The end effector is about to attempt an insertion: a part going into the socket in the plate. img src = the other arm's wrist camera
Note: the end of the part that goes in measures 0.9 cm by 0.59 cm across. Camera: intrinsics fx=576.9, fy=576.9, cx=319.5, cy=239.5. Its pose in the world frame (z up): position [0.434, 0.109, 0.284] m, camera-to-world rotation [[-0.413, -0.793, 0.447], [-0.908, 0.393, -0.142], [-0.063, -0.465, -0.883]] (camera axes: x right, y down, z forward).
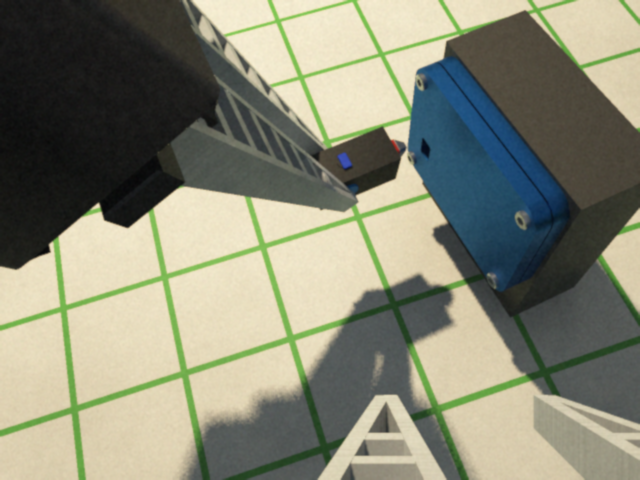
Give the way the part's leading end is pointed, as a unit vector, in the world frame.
[0.00, -1.00, 0.00]

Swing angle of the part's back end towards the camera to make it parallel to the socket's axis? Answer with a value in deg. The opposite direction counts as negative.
0

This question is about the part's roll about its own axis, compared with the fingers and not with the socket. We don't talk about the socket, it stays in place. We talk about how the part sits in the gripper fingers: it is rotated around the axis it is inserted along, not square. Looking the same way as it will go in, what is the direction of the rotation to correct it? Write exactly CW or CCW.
CCW

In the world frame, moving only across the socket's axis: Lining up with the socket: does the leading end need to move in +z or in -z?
-z

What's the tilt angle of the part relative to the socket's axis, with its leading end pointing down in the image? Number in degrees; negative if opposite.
0

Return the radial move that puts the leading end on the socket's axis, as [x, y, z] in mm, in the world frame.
[1.3, 0.0, -9.9]

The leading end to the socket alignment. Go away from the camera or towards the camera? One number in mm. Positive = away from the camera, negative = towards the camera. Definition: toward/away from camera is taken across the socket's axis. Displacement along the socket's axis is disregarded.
9.1

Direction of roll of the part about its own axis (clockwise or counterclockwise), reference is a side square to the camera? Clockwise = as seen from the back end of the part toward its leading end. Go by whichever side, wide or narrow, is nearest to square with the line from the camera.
counterclockwise

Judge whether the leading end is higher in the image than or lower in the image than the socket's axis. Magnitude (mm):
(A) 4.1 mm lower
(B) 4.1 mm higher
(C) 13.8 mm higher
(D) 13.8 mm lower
B

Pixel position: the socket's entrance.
[425, 149]

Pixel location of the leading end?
[404, 146]

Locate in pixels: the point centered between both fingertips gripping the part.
[337, 181]

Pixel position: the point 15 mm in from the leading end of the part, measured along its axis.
[368, 161]

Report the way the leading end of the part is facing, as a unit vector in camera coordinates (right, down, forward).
[0.91, -0.39, 0.14]

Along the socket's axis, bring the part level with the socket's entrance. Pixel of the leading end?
[429, 136]

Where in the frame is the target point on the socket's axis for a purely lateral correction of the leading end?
[401, 159]
